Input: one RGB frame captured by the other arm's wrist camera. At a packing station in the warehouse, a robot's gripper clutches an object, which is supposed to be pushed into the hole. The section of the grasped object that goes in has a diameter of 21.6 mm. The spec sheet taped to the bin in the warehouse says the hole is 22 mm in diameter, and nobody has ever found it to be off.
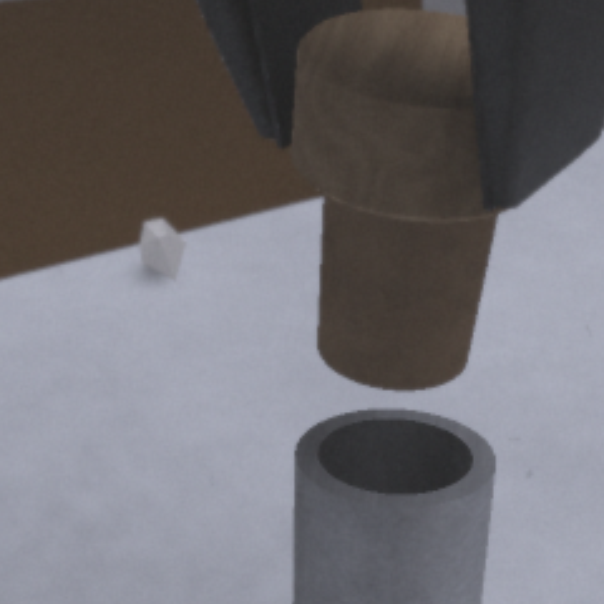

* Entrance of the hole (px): (395, 454)
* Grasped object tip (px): (392, 349)
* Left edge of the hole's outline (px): (317, 450)
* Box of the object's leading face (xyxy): [317, 311, 467, 390]
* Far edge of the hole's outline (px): (397, 418)
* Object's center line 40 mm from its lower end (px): (429, 49)
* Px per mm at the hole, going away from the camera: 3.4
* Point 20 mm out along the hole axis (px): (402, 324)
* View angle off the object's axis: 59°
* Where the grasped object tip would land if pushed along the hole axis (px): (386, 462)
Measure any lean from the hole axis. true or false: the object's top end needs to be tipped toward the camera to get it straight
false
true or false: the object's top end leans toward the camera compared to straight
true
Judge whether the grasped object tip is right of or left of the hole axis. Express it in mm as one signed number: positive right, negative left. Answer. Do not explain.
-1.2
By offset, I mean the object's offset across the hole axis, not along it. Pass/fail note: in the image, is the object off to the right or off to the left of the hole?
Off to the left
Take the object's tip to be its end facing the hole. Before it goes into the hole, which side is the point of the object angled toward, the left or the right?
It's angled toward the left.
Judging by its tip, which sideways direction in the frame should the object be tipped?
Right
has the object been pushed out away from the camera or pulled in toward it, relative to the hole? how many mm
pulled in toward the camera, 2.4 mm
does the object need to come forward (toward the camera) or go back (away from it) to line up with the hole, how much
back, 2.4 mm
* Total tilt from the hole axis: 7°
